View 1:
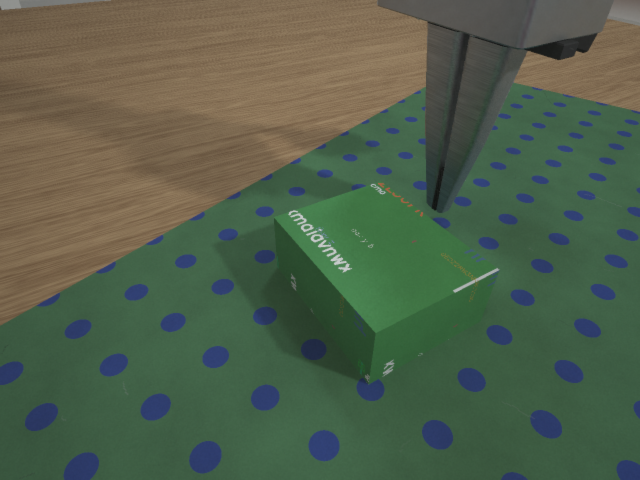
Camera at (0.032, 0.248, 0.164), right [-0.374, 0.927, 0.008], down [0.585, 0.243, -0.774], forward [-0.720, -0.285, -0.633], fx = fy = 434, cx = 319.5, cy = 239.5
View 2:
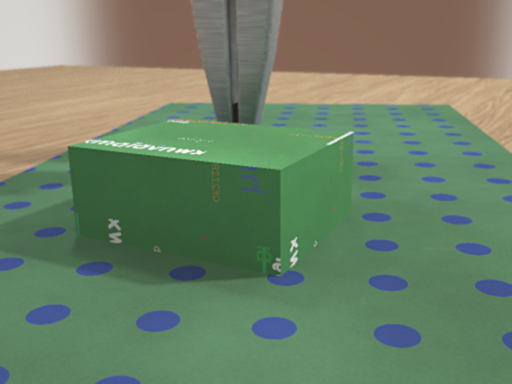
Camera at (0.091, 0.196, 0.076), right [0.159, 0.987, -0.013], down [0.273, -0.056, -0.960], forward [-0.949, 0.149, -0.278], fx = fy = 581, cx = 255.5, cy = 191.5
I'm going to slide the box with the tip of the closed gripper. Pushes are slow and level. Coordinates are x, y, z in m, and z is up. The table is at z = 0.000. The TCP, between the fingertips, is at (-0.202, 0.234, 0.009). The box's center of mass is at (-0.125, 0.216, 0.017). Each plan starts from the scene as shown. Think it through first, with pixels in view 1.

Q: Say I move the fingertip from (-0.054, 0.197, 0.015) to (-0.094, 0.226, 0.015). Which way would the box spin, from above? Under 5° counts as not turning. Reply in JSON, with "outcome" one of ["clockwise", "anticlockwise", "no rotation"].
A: Center of mass: (375, 268)
Path: (278, 373) to (378, 323)
Looking along the push, its line passes 0.027 m right of the center of mass.
Pushing on the right turns it counterclockwise.
Answer: {"outcome": "anticlockwise"}

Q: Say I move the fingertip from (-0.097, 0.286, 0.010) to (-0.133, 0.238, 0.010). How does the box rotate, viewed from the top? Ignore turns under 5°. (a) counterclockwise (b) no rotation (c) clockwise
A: Center of mass: (375, 268)
Path: (519, 367) to (422, 279)
Looking along the push, its line passes 0.020 m right of the center of mass.
Pushing on the right turns it counterclockwise.
Answer: a

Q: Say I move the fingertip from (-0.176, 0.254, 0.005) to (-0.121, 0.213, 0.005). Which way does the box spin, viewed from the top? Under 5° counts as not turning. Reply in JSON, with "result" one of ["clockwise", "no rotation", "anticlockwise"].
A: Center of mass: (375, 268)
Path: (463, 243) to (365, 288)
The line of the push goes through the center of mass.
That leaves almost no lever to turn it.
Answer: {"result": "no rotation"}

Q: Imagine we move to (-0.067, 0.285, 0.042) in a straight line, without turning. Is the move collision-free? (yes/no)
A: Path of the gripper's tip: (437, 208) to (542, 384)
Height above the table: 0.009 m to 0.042 m
After 0.067 m, a finger hits the box at (461, 241).
Answer: no

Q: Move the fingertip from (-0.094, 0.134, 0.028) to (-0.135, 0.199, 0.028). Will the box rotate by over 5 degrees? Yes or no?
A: Center of mass: (375, 268)
Path: (196, 248) to (351, 231)
Looking along the push, its line passes 0.017 m left of the center of mass.
Pushing on the left turns it clockwise.
Answer: Yes
